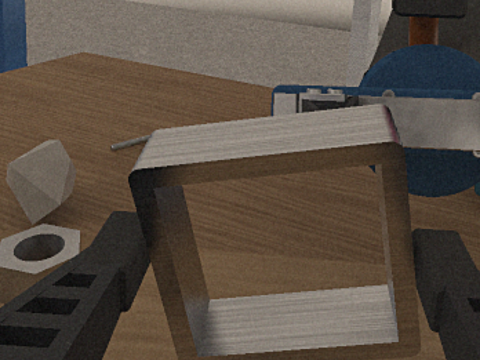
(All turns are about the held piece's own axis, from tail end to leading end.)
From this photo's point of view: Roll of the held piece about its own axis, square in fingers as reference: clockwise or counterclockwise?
Counterclockwise
